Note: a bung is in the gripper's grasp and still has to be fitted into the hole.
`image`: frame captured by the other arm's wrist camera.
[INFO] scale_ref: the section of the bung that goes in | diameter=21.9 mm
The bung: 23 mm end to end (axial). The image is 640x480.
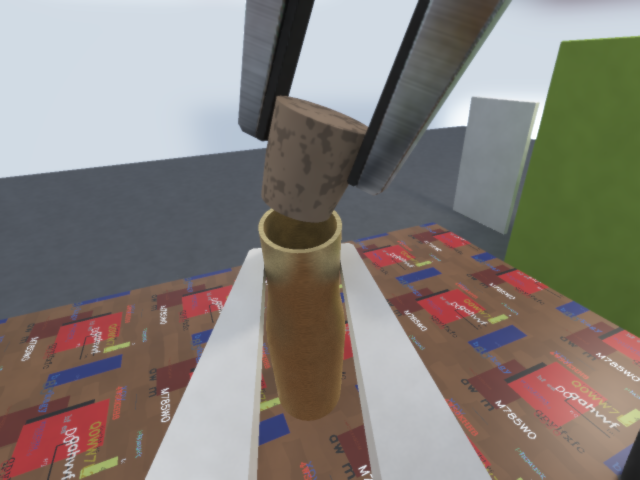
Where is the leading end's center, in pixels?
[296, 203]
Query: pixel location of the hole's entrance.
[300, 224]
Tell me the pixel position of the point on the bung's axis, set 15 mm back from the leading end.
[314, 148]
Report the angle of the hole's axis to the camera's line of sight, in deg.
50.8
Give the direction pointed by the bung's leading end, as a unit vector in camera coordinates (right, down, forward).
[-0.32, 0.83, 0.46]
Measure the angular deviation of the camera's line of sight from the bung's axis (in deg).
66.8
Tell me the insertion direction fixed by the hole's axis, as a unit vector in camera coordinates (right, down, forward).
[0.00, 0.74, 0.67]
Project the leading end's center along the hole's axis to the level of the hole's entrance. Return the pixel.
[299, 242]
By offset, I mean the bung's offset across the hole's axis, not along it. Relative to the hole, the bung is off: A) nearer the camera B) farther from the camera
A
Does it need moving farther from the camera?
Yes.
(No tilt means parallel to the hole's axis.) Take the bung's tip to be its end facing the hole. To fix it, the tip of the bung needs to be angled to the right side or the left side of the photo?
It needs to be angled to the right side.
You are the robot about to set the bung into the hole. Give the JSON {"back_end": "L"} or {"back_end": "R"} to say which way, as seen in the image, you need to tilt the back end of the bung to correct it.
{"back_end": "L"}
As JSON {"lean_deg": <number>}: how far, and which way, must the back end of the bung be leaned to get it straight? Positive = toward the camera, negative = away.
{"lean_deg": 11.0}
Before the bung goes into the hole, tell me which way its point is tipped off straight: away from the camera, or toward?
Toward
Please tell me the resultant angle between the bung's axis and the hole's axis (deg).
22.7
